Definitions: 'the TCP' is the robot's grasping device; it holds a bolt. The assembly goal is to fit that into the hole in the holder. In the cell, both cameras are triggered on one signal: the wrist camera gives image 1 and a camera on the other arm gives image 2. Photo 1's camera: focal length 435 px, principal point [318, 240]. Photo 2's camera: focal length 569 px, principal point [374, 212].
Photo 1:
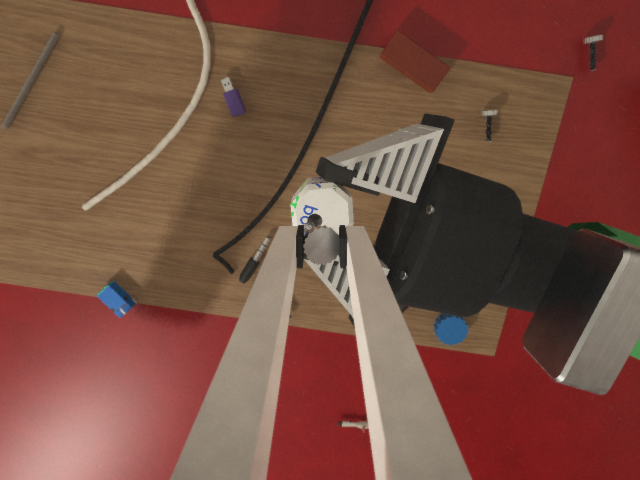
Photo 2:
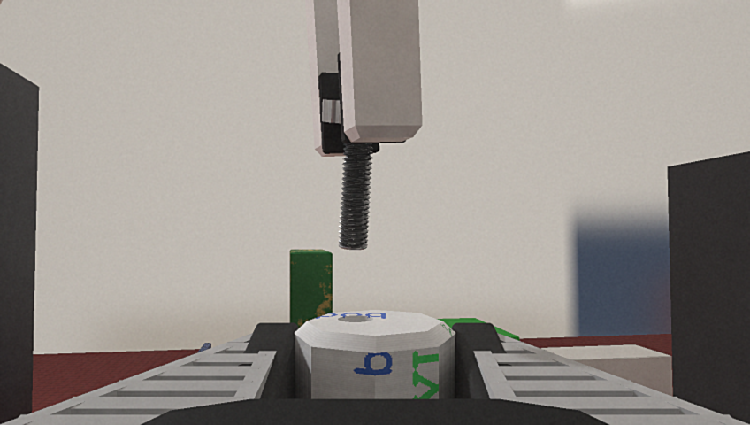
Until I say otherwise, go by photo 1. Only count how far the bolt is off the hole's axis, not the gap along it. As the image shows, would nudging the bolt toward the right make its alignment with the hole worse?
No

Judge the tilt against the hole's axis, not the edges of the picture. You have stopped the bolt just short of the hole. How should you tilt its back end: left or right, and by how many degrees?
Left, 11.1°

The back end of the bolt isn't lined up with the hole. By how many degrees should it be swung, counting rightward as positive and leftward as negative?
-11.1°

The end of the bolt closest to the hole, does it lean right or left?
It leans left.
